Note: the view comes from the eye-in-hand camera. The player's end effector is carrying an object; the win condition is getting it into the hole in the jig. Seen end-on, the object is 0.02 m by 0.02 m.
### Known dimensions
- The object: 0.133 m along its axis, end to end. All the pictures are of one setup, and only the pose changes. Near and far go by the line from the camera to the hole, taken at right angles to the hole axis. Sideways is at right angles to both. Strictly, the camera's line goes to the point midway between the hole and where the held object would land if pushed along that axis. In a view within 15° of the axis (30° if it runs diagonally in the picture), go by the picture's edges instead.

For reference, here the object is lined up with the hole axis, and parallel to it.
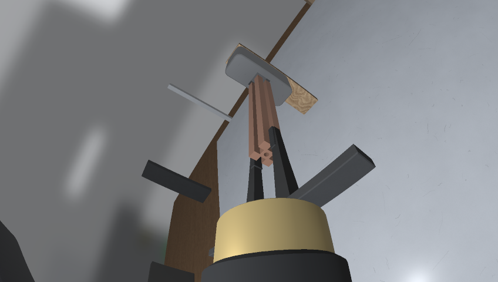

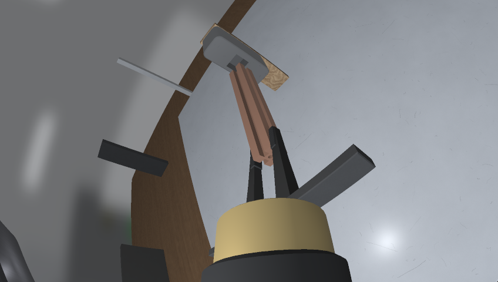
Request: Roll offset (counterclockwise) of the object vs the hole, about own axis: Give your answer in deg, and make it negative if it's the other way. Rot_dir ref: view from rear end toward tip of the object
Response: 0
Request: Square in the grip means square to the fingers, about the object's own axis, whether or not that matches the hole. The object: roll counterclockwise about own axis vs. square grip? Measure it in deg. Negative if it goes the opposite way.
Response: -5
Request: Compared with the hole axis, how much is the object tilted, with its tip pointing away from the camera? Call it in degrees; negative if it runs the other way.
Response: 0
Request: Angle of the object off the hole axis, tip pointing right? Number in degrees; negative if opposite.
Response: 0
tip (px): (240, 72)
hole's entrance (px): (237, 64)
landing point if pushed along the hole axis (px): (237, 64)
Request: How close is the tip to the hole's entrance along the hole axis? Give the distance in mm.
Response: Hard to tell from this far: probably 10 to 40 mm. A closer look would help.

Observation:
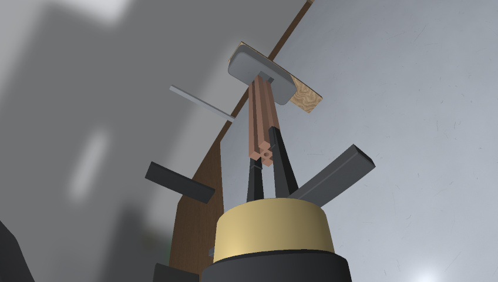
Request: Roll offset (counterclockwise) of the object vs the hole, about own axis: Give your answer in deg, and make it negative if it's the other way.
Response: -1
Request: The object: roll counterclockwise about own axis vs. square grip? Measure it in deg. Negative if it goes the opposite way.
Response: 0
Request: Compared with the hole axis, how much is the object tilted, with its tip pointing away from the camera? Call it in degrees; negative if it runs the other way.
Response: 0
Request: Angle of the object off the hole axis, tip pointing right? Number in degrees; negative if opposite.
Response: 0
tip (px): (259, 84)
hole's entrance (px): (262, 81)
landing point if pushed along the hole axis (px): (259, 84)
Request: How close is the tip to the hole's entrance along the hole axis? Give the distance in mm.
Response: Hard to tell from this far: probably 0 to 18 mm. A closer look would help.

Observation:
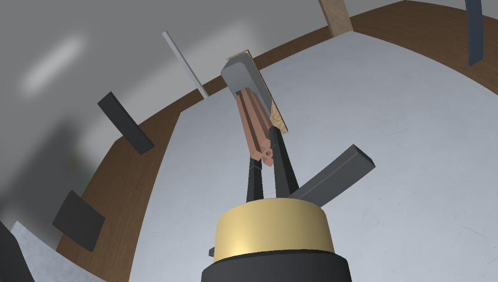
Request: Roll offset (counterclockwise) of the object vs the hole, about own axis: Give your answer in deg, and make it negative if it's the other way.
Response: 28
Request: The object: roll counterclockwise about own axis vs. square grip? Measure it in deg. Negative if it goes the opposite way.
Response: -1
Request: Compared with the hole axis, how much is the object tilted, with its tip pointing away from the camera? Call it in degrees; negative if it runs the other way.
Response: 14
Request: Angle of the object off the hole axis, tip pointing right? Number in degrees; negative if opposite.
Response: -13
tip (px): (246, 96)
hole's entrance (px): (245, 95)
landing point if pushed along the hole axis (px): (246, 94)
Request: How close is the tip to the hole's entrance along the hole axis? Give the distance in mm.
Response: Hard to tell from this far: probably 0 to 23 mm. A closer look would help.

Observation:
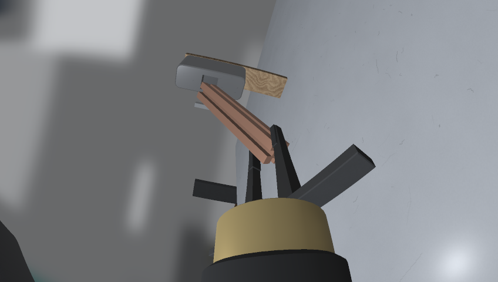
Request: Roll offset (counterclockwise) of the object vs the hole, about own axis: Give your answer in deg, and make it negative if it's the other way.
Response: -13
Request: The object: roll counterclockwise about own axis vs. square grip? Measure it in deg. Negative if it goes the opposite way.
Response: 1
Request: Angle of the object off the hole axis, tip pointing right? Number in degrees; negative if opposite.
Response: -31
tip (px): (206, 90)
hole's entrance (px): (209, 83)
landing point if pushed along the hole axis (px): (209, 83)
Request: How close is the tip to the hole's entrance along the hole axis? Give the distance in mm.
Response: Hard to tell from this far: probably 11 to 41 mm. A closer look would help.

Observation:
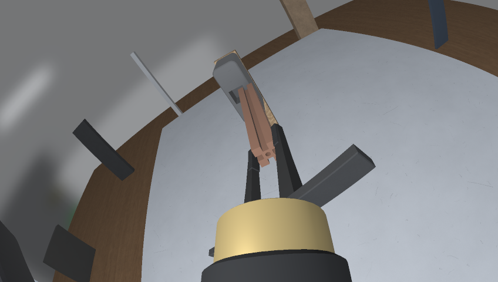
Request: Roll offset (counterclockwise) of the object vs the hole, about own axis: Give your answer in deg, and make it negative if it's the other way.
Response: -3
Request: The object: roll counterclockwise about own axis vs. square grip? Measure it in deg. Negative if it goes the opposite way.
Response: -30
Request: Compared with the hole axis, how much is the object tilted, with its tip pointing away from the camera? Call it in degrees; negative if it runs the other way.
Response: 4
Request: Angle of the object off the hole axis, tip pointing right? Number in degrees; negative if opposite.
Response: -5
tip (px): (247, 92)
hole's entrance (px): (239, 94)
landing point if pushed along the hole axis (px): (247, 91)
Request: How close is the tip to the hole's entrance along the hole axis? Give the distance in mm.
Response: Hard to tell from this far: probably 0 to 22 mm. A closer look would help.

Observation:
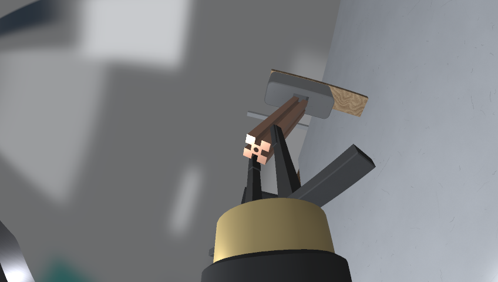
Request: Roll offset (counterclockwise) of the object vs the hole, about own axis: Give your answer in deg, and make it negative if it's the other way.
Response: 1
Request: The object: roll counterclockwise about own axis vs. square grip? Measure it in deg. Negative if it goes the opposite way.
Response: 25
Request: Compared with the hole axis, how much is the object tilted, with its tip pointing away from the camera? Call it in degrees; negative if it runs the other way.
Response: 12
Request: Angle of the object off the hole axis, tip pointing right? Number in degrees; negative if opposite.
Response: 14
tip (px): (299, 105)
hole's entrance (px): (299, 102)
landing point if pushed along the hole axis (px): (299, 103)
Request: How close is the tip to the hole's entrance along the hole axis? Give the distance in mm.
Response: Hard to tell from this far: probably 0 to 25 mm. A closer look would help.

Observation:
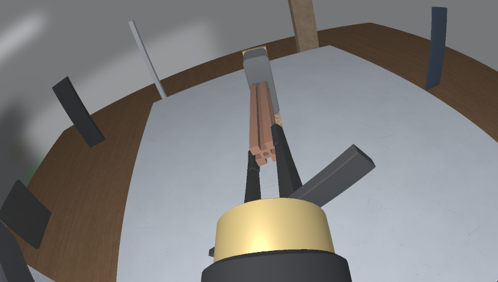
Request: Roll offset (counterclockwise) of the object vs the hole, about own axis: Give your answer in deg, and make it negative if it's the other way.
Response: 9
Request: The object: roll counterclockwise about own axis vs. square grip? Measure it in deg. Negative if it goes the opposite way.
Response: -32
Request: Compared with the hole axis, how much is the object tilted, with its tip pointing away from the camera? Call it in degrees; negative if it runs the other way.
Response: 3
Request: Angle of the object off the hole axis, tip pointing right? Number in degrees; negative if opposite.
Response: 0
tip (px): (260, 89)
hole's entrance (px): (261, 89)
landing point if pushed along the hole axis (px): (259, 84)
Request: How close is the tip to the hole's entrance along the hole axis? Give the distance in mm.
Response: Hard to tell from this far: probably 4 to 35 mm. A closer look would help.
